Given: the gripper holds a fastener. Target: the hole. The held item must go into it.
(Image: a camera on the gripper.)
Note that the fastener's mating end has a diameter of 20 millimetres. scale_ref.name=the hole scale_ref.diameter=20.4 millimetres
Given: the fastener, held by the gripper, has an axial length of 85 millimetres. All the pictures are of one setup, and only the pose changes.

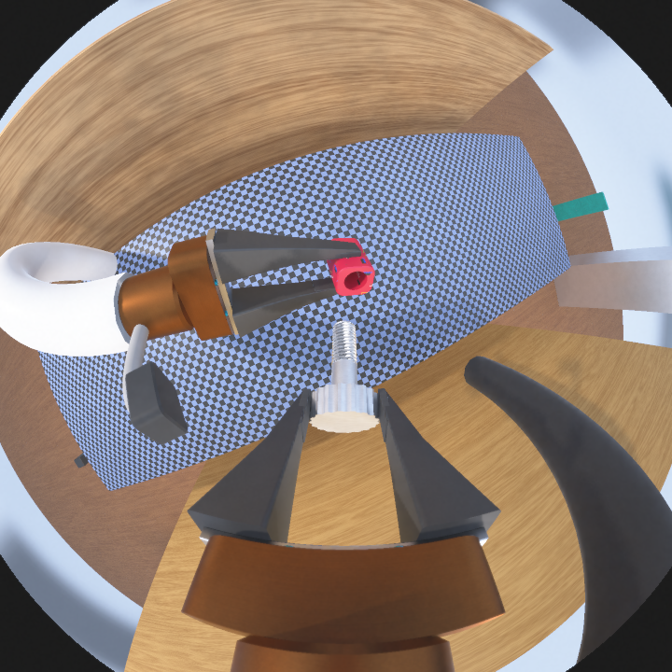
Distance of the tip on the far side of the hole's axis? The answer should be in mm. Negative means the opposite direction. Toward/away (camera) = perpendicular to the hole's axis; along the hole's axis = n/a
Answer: 25.7
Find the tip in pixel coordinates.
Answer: (344,327)
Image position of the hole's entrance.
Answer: (355,280)

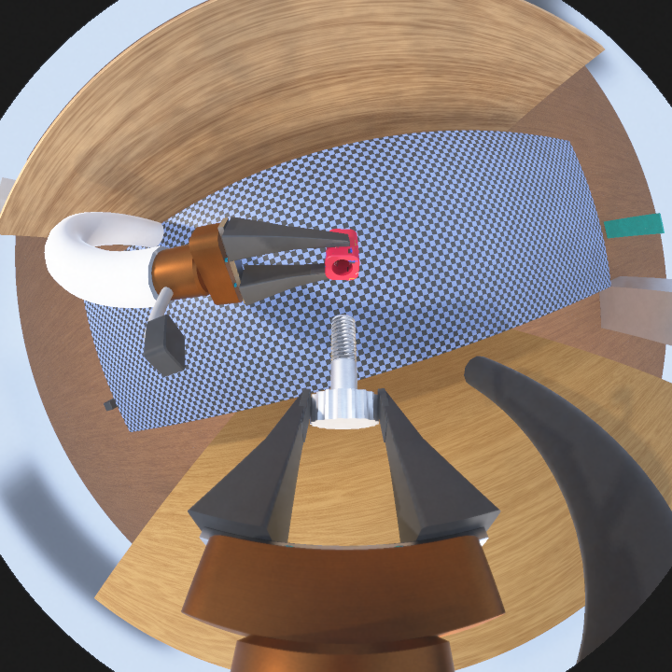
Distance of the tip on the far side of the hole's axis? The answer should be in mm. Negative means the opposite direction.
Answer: 9.0
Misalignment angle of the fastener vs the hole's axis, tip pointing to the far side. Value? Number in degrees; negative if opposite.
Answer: -6
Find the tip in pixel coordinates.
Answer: (343,320)
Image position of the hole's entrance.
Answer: (342,267)

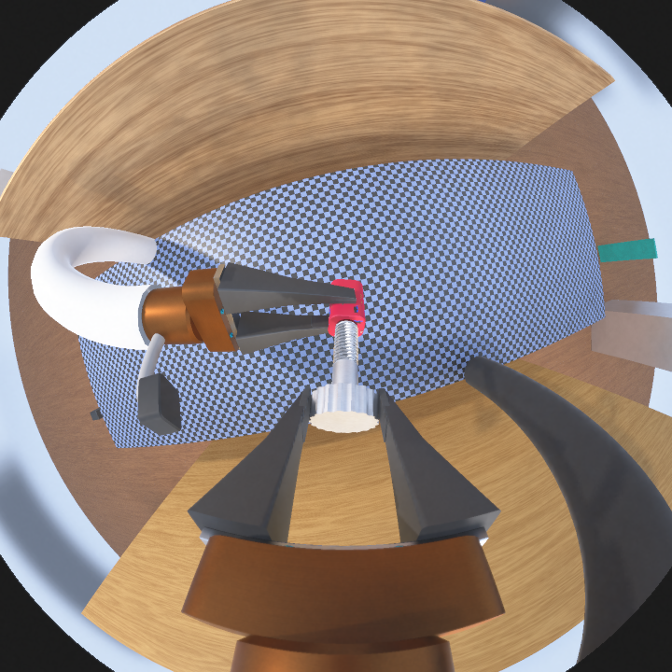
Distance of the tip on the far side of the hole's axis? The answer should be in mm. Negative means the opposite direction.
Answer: -7.4
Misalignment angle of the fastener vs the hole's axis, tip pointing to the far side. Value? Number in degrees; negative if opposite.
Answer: 0
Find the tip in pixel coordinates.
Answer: (346,327)
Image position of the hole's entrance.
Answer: (346,326)

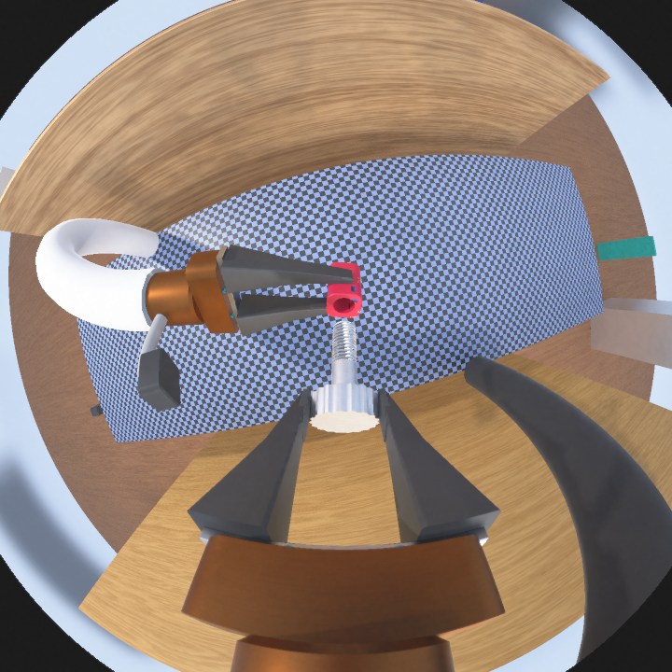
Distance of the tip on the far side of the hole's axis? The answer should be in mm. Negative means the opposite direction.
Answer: 0.0
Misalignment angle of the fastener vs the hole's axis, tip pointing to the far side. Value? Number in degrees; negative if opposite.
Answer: 0
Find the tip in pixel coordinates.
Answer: (344,327)
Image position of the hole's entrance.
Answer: (344,305)

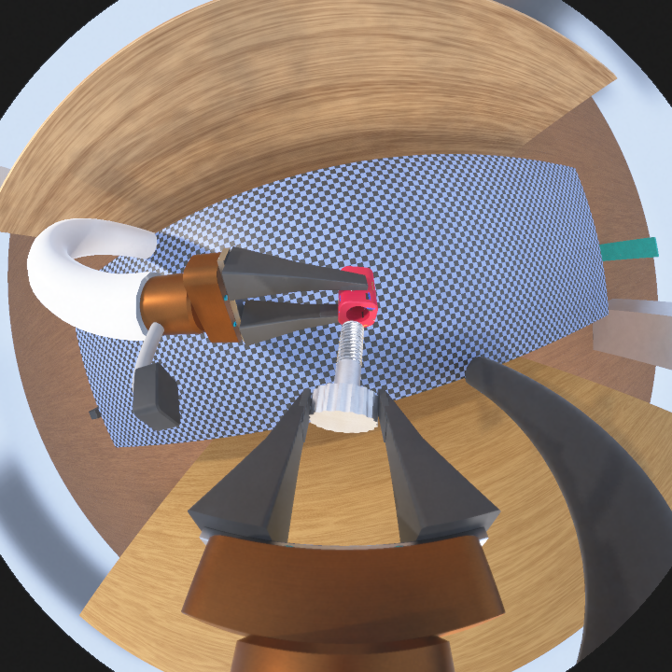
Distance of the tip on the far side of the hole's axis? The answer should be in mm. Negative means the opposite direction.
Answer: 8.0
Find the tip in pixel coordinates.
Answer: (352,327)
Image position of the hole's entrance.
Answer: (357,314)

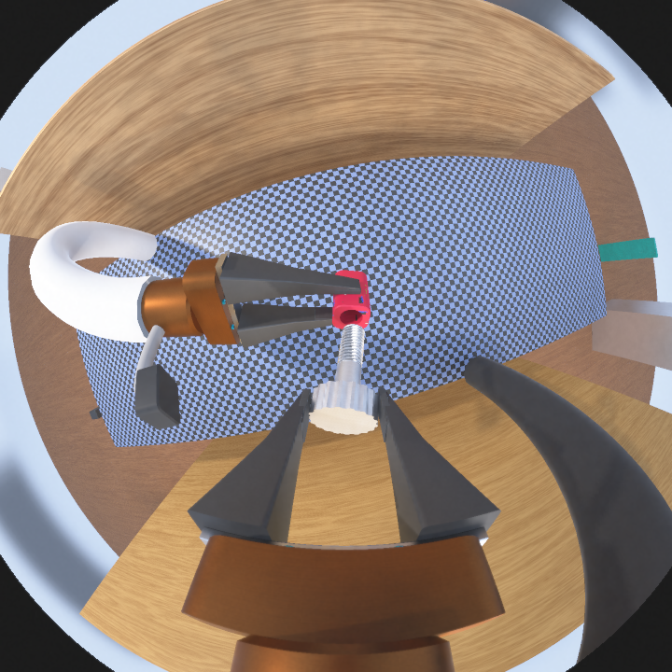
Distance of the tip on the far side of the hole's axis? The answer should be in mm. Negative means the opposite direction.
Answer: 6.2
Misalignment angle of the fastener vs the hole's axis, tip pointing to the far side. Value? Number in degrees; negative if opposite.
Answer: 4
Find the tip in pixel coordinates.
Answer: (353,331)
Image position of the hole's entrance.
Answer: (351,317)

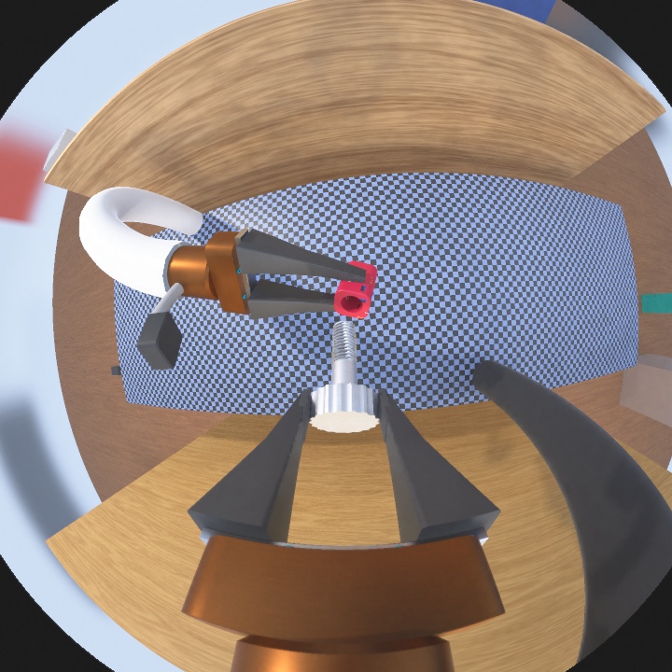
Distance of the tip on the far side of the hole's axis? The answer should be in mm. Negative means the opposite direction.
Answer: 6.3
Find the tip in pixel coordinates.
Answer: (344,327)
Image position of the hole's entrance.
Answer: (351,304)

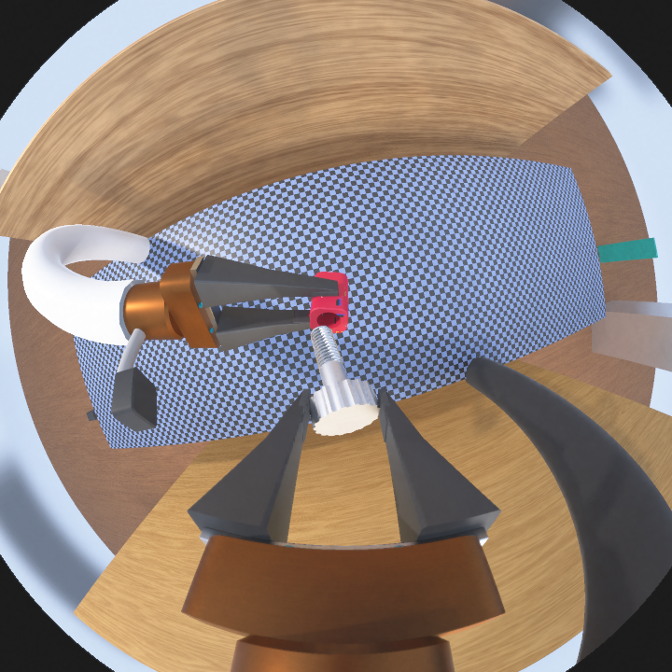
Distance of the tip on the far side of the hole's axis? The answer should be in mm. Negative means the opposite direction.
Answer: 11.7
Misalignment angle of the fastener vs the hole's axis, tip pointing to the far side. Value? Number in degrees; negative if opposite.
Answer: 5
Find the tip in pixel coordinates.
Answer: (321,333)
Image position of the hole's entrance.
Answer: (328,320)
